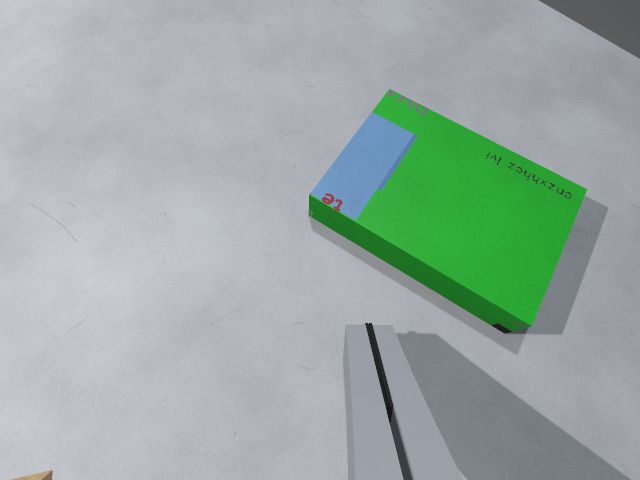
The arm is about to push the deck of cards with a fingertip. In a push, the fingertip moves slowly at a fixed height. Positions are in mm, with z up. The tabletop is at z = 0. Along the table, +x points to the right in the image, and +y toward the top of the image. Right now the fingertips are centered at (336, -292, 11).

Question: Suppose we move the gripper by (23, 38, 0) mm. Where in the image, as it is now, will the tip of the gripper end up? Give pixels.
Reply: (421, 237)

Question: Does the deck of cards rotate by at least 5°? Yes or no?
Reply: No
